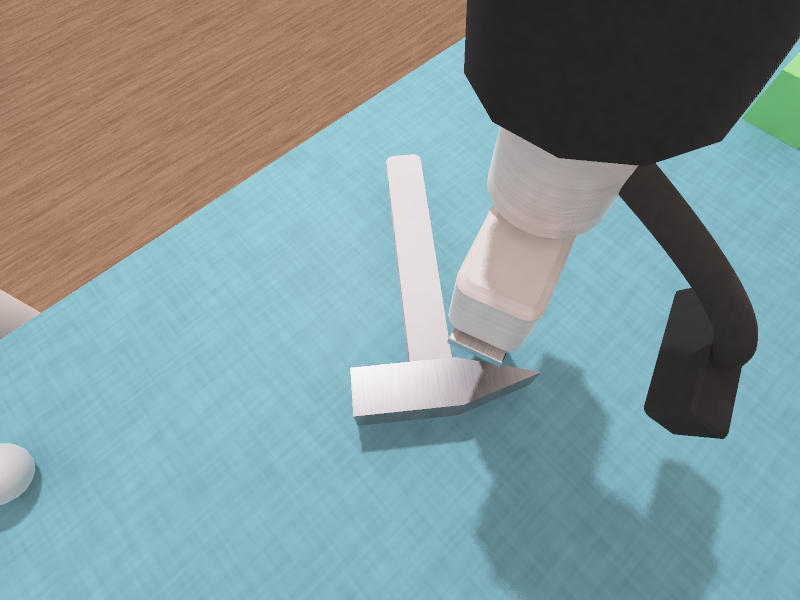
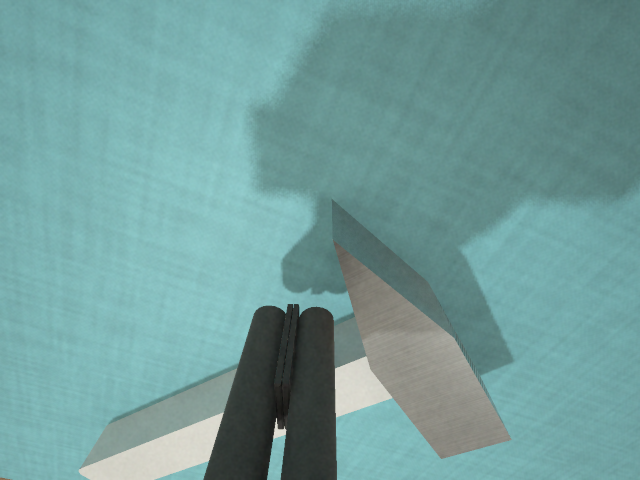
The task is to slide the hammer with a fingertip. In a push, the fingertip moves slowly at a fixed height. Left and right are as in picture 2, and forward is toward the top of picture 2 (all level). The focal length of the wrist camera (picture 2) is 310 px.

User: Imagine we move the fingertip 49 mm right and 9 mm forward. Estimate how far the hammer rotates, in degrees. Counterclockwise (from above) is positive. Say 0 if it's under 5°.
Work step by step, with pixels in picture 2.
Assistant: The push goes from (294, 324) to (436, 308).
In picture 2, it goes mostly right.
The center of mass is at (400, 359). Projected to the push's height, it's at (403, 370).
The push's line passes above the center of mass.
Pushing right, above the center of mass, turns it clockwise.
Answer: -36
